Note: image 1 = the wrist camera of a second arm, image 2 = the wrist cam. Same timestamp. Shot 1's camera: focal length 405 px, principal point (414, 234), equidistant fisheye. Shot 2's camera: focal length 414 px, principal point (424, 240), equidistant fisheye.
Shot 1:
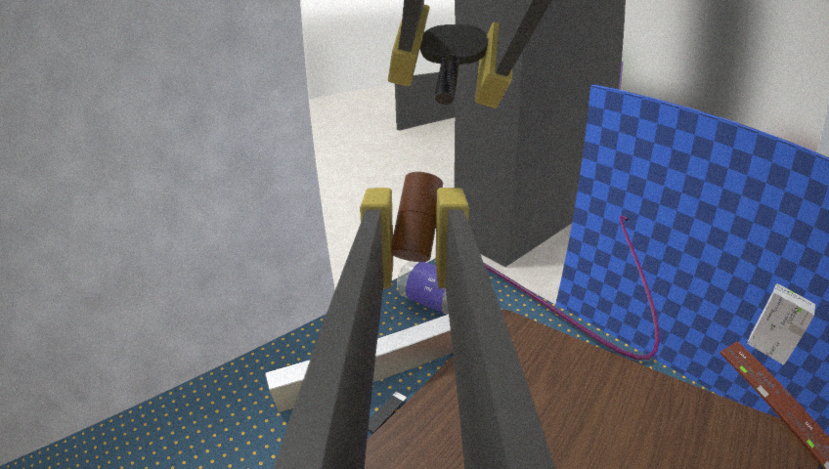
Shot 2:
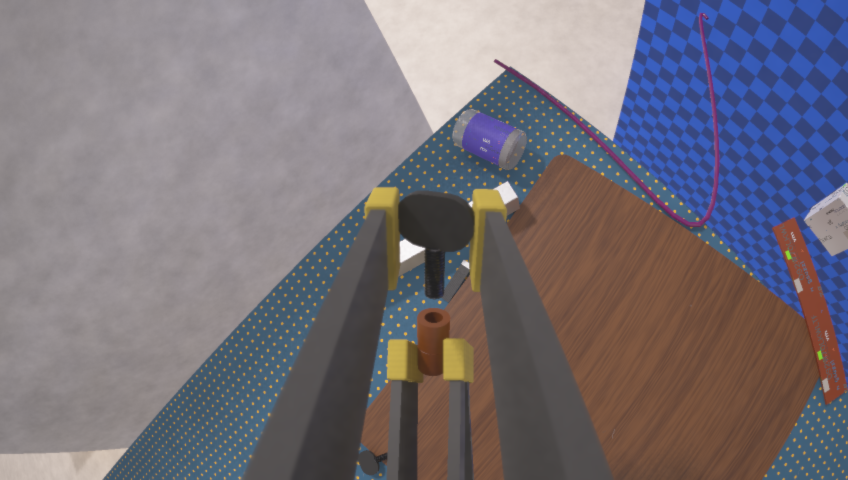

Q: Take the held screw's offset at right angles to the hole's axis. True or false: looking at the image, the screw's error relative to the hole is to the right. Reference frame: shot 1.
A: True
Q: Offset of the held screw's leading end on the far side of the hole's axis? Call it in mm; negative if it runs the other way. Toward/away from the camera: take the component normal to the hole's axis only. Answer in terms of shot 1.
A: -15.4
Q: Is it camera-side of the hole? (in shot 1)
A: Yes.
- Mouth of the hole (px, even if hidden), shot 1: (424, 180)
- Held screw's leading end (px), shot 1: (444, 99)
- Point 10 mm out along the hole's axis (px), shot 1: (429, 152)
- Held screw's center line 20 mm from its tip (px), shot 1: (452, 51)
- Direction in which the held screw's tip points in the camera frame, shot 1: [-0.17, 0.94, -0.31]
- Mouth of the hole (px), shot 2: (433, 317)
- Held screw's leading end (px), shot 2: (434, 294)
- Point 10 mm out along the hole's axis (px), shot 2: (434, 294)
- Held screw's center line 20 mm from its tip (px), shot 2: (435, 233)
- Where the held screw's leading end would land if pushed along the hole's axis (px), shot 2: (433, 345)
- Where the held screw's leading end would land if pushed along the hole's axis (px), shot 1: (433, 157)
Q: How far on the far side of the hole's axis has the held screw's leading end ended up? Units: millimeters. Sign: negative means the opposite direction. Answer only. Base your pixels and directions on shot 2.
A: -15.4
